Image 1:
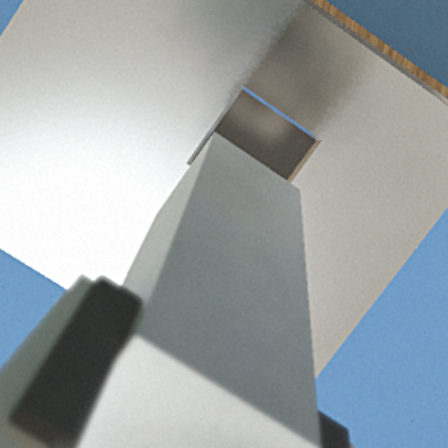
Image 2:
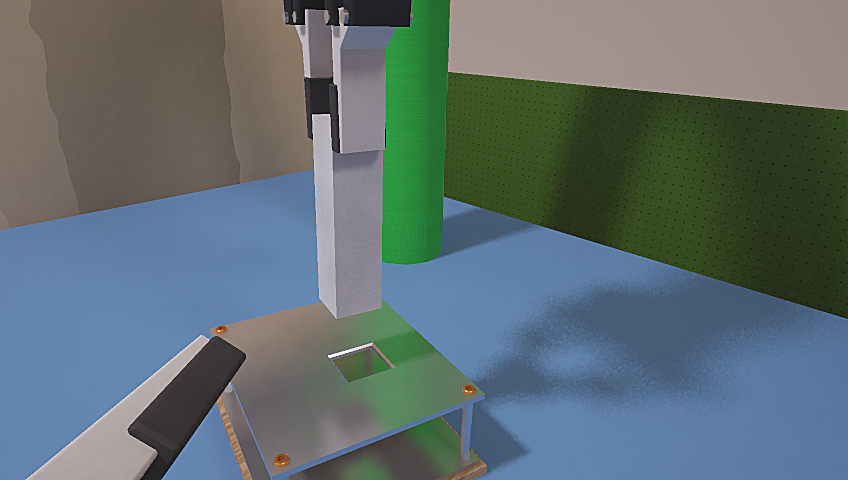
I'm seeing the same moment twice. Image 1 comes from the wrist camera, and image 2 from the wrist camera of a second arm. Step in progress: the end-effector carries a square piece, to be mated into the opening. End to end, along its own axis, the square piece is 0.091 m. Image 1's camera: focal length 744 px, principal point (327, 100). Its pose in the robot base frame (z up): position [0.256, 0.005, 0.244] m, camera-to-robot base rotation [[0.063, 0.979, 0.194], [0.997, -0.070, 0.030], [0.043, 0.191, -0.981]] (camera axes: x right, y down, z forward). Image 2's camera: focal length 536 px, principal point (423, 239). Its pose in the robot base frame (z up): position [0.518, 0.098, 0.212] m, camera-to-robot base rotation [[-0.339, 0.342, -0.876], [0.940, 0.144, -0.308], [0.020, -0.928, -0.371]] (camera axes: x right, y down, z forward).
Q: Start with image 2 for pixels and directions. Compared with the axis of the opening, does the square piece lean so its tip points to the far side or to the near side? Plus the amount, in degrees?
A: 0°

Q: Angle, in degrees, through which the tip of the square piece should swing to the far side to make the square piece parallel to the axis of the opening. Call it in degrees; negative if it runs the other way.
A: 0

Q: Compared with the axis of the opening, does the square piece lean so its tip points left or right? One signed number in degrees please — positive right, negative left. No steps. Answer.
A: -1

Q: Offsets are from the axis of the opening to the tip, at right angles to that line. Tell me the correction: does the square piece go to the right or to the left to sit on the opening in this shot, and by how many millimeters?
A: To the right, 5 millimeters

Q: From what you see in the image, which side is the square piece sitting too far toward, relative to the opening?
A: The left

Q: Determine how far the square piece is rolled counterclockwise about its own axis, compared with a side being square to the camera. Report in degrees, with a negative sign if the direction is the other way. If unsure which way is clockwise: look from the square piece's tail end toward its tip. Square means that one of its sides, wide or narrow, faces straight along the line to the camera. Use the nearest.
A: 23

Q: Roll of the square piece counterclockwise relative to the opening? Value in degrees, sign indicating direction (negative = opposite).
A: 0
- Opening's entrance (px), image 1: (254, 151)
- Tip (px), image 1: (227, 201)
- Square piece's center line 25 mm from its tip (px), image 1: (218, 243)
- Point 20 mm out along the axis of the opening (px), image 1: (249, 173)
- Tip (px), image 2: (349, 303)
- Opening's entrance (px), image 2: (360, 361)
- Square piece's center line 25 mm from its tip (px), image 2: (349, 256)
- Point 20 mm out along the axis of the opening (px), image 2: (360, 328)
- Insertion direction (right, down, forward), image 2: [-0.02, 0.93, 0.37]
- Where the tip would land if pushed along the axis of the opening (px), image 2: (351, 361)
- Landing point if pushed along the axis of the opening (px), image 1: (239, 160)
